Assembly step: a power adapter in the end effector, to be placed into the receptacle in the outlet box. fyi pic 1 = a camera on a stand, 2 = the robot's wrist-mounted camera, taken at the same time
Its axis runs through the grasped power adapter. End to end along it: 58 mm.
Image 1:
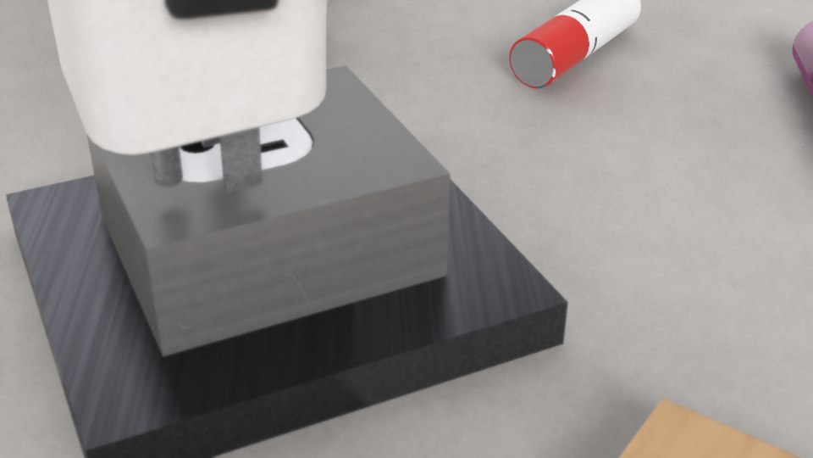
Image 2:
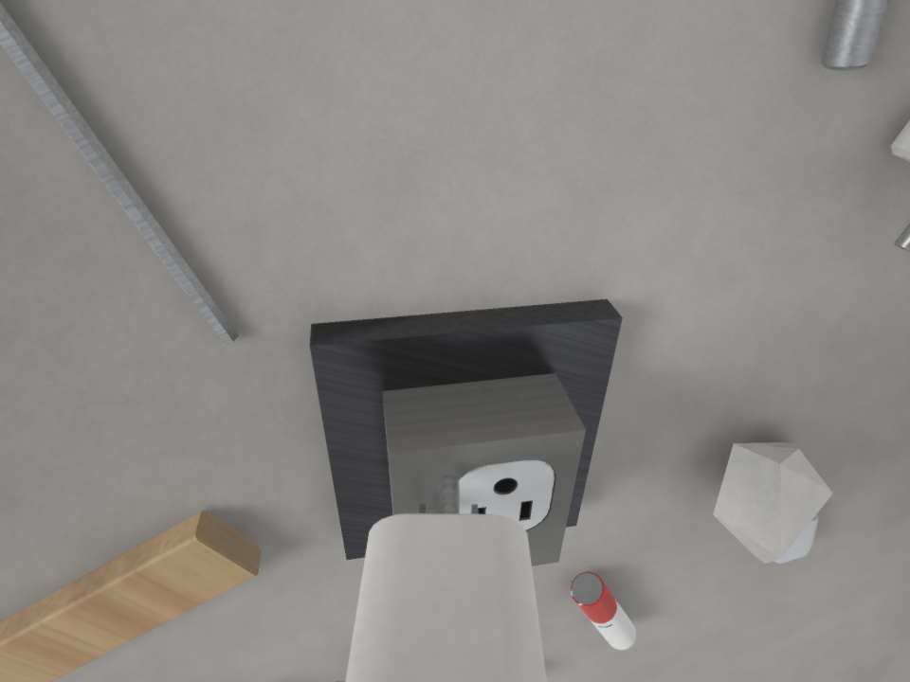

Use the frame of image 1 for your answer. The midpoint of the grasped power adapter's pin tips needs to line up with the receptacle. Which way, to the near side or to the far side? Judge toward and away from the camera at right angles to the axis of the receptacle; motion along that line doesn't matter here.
Far side
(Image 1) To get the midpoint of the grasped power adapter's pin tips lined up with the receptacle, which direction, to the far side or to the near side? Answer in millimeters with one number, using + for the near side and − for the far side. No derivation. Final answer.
-17.1
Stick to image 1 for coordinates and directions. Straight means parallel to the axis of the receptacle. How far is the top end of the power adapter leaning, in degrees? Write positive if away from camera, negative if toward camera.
-10°
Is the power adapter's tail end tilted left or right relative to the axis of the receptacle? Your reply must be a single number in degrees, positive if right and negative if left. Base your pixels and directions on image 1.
+1
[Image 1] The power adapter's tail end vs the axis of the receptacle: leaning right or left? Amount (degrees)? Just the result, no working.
1° right
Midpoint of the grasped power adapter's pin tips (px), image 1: [202, 171]
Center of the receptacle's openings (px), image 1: [228, 137]
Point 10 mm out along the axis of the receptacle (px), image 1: [223, 89]
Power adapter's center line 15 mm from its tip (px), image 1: [195, 101]
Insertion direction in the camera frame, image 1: [-0.01, 0.82, 0.57]
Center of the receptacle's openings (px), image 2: [504, 501]
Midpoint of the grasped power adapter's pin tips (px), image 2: [448, 497]
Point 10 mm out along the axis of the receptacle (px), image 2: [514, 534]
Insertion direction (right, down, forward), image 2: [-0.18, -0.56, 0.81]
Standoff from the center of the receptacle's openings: 3.6 mm
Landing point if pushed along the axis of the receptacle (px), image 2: [446, 486]
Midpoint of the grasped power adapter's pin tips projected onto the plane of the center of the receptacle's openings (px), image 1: [204, 188]
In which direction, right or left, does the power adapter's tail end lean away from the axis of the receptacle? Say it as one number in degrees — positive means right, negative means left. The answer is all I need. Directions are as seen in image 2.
-10
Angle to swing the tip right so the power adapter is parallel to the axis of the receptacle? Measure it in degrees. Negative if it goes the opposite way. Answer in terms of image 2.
-10
